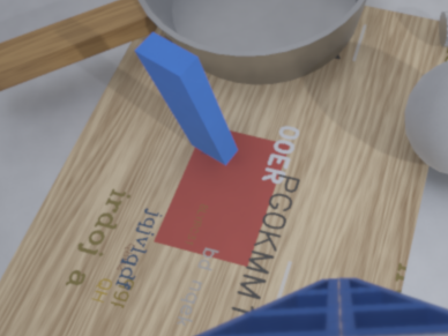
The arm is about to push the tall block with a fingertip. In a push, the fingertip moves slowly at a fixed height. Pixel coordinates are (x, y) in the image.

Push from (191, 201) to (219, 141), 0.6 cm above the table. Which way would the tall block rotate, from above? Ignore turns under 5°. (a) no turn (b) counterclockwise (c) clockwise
b
